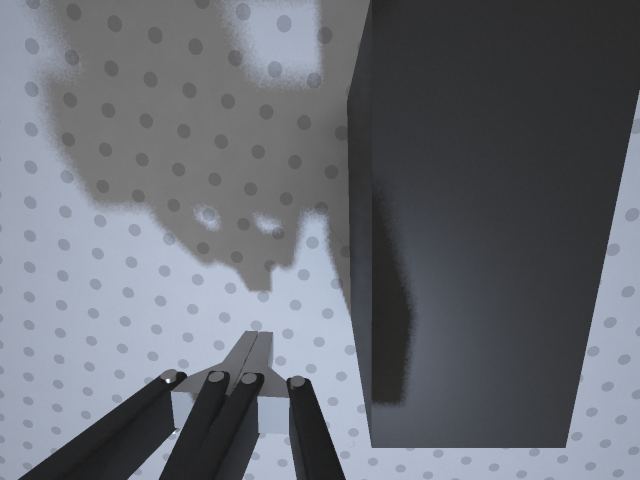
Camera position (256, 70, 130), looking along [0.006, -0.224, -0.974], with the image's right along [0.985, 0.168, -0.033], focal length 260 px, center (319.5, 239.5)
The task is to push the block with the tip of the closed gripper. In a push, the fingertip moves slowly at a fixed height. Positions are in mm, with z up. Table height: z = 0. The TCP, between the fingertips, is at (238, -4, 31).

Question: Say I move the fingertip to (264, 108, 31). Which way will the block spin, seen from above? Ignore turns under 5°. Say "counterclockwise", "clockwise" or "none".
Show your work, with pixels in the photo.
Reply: The push goes from (259, 345) to (371, 70).
In the photo, it goes mostly up.
The center of mass is at (429, 232). Projected to the push's height, it's at (425, 230).
The push's line passes left of the center of mass.
Pushing up, left of the center of mass, turns it clockwise.
Answer: clockwise
